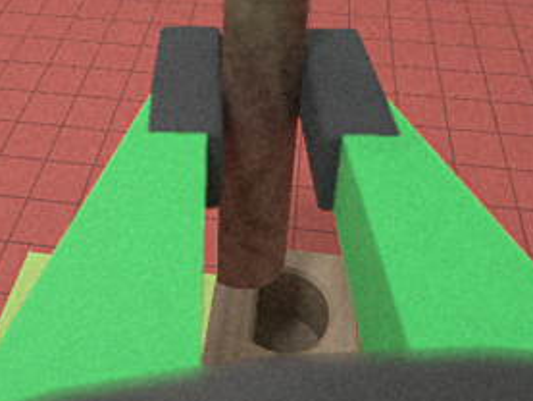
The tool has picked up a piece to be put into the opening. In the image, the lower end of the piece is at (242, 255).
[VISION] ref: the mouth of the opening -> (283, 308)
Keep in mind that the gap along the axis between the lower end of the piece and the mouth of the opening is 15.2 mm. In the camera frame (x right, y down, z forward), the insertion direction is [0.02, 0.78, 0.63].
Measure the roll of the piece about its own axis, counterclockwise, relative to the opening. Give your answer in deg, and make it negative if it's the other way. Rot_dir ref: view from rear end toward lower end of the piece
9
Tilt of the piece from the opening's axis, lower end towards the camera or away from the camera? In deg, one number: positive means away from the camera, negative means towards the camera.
-10
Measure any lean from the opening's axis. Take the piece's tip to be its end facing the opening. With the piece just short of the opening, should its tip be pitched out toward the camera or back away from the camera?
Back away from the camera
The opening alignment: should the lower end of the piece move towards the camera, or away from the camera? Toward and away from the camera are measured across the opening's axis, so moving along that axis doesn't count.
Towards
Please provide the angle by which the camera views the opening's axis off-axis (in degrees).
32 degrees
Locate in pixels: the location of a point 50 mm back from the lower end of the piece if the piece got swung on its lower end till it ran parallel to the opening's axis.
(245, 60)
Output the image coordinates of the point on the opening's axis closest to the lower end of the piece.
(287, 265)
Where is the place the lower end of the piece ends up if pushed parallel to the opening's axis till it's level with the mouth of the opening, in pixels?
(241, 298)
